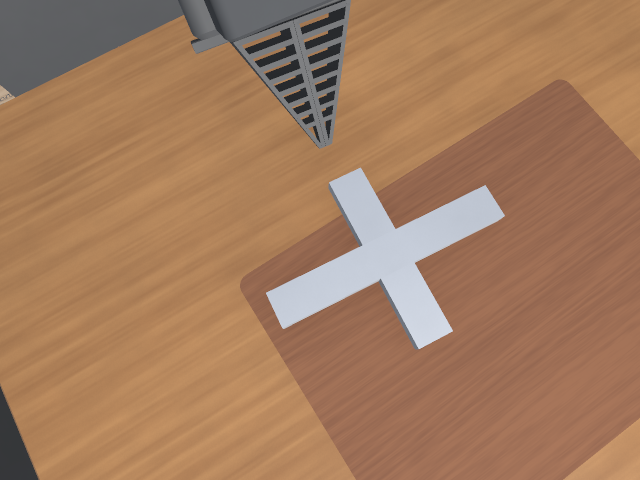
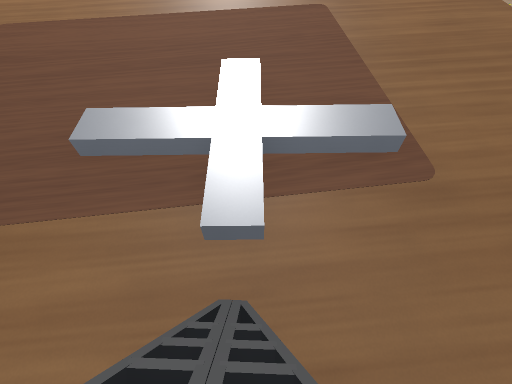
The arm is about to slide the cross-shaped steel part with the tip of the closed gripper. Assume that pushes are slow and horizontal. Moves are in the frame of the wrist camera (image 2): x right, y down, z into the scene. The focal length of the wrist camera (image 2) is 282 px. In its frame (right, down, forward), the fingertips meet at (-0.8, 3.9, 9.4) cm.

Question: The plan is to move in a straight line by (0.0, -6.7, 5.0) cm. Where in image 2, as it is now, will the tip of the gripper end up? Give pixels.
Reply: (240, 137)

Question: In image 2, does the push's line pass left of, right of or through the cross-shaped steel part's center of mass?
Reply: Through it

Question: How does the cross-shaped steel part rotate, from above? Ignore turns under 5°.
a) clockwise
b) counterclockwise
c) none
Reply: c

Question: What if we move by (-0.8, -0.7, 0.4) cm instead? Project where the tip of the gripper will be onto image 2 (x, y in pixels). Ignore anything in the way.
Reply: (208, 285)
